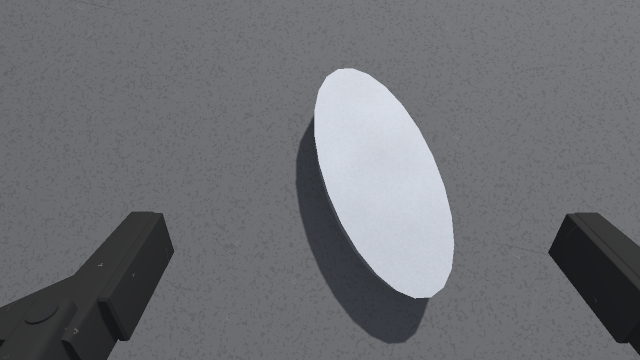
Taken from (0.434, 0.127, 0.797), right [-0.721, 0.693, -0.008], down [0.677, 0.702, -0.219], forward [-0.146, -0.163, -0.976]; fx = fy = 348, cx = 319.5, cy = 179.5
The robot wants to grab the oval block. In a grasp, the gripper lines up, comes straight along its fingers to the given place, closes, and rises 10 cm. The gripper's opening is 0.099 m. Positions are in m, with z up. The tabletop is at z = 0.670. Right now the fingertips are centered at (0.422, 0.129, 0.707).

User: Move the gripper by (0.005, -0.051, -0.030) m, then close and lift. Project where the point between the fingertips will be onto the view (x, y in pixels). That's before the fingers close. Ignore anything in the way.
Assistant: (242, 146)

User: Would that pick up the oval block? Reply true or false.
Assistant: false

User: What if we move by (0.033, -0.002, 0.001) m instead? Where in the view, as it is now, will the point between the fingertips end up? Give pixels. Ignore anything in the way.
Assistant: (259, 320)

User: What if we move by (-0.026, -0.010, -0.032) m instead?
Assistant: (383, 170)

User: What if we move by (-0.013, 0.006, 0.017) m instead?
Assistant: (434, 202)

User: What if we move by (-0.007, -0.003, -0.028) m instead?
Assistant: (362, 217)

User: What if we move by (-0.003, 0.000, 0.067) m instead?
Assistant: (497, 133)

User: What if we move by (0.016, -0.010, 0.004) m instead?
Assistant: (288, 246)

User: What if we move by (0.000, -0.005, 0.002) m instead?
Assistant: (349, 218)
